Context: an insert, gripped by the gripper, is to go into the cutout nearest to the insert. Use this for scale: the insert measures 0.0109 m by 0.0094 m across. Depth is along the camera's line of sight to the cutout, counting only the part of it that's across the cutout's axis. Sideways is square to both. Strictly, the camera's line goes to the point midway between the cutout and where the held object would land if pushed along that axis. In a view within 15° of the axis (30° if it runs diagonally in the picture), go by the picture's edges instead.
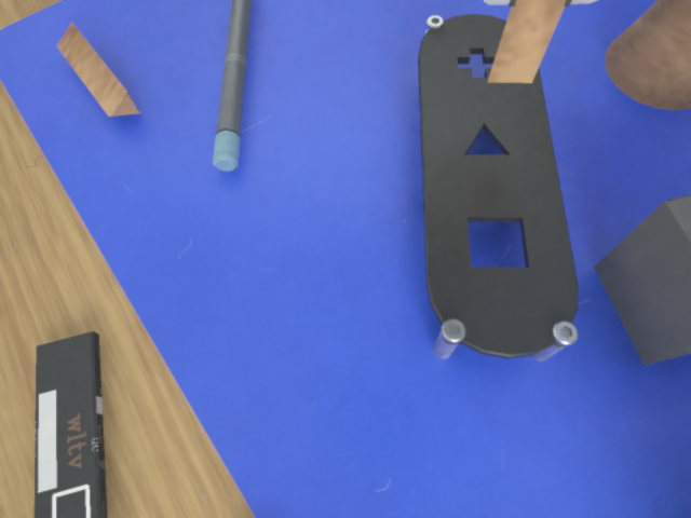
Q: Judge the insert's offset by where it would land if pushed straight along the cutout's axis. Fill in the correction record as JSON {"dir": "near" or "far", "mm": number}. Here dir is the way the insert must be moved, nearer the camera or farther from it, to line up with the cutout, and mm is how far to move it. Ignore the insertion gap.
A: {"dir": "near", "mm": 6.7}

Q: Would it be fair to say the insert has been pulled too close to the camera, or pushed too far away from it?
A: pushed

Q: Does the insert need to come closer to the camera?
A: Yes.
